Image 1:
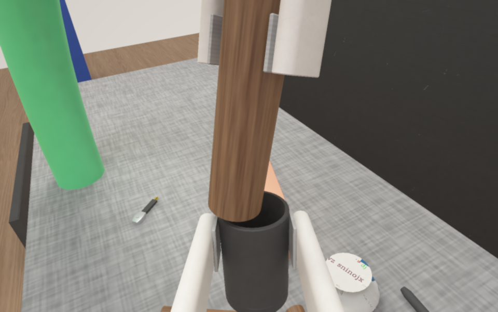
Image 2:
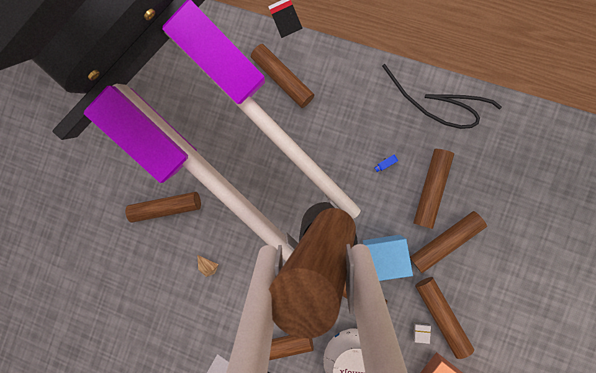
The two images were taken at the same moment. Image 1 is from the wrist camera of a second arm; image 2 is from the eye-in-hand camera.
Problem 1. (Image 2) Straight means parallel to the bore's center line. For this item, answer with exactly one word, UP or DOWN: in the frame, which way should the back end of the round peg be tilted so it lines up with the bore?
UP

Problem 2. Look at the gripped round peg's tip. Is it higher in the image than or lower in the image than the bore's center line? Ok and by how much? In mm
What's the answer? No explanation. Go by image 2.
Higher, 7.5 mm

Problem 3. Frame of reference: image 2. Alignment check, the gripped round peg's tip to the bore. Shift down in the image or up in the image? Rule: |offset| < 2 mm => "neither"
Down

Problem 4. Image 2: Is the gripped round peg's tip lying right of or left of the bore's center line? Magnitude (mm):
Right, 2.6 mm

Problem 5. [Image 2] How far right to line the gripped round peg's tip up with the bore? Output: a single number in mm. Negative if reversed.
-2.6

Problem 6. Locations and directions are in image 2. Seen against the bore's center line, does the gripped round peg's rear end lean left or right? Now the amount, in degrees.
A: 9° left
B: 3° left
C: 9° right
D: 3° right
A

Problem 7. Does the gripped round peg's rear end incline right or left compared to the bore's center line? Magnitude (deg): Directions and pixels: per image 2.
Left, 9°
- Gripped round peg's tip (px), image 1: (234, 204)
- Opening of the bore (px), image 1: (253, 208)
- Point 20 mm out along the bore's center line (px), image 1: (251, 163)
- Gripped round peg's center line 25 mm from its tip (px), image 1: (242, 146)
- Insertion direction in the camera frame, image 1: [0.04, 0.90, 0.43]
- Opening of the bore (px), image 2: (328, 242)
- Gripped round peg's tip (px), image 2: (334, 229)
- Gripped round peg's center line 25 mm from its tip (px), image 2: (327, 244)
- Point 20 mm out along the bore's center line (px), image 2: (329, 253)
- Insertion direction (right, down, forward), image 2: [0.04, -0.09, 1.00]
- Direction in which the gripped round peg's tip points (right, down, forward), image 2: [0.20, -0.15, 0.97]
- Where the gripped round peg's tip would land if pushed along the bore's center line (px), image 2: (333, 227)
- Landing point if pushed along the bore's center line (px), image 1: (235, 214)
